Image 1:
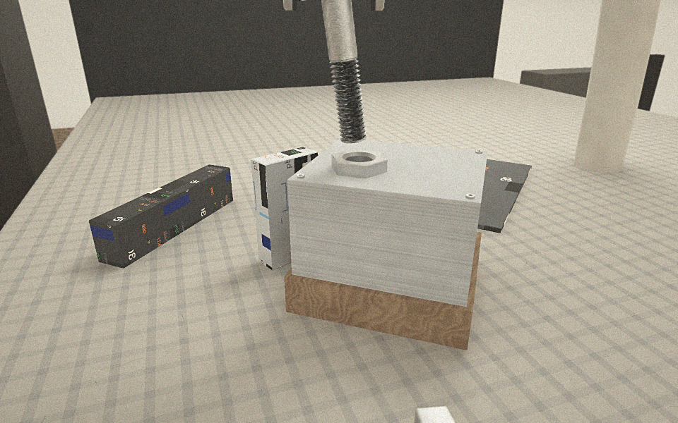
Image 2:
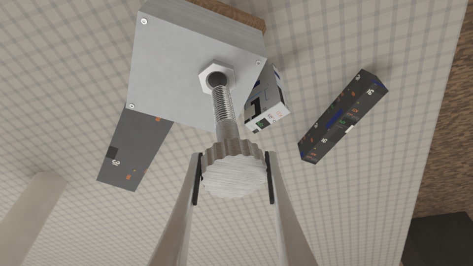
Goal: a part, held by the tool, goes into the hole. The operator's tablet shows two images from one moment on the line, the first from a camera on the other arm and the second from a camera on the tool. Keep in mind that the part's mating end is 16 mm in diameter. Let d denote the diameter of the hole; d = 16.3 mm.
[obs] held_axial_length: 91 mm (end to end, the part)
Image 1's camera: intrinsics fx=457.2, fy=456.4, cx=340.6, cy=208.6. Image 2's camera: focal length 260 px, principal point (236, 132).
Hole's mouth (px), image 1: (359, 156)
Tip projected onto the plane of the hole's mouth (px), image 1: (353, 154)
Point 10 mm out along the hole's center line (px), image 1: (359, 140)
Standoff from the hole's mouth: 9 mm
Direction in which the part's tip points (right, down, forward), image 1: [0.13, 0.90, 0.42]
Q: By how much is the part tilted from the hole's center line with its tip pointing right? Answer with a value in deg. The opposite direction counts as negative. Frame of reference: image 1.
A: 8
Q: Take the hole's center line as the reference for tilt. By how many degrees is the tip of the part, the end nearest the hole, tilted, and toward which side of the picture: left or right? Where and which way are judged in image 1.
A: 8° to the right
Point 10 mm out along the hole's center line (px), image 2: (216, 88)
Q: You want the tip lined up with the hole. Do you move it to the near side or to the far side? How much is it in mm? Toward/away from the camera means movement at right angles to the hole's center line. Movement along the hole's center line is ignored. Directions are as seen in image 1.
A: Near side, 5 mm
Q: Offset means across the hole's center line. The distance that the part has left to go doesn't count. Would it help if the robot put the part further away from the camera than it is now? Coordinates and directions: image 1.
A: No
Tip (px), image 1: (353, 139)
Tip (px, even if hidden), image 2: (220, 93)
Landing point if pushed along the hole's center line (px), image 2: (221, 87)
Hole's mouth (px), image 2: (217, 81)
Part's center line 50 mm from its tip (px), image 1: (342, 51)
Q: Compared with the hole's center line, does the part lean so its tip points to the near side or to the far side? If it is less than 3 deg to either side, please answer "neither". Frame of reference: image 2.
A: neither
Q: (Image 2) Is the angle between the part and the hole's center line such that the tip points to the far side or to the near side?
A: Far side
